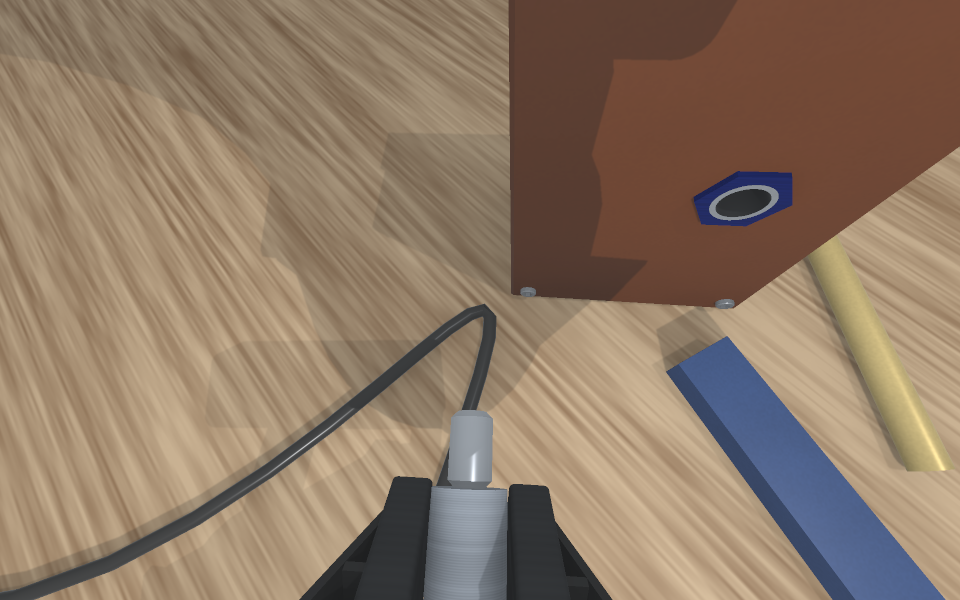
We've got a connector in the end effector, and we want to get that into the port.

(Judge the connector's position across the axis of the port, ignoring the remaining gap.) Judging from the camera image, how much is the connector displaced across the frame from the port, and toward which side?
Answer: 51.5 mm toward the left

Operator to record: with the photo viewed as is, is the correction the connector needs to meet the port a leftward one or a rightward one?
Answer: Rightward

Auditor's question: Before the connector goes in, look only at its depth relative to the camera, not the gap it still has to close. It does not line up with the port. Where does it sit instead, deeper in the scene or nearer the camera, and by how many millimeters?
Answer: Deeper in the scene, 5.3 mm

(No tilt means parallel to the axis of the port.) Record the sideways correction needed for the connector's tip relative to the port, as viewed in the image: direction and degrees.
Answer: Right, 4°

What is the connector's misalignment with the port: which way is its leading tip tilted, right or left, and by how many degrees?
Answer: Left, 4 degrees

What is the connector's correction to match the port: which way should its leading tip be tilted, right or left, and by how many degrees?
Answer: Right, 4 degrees
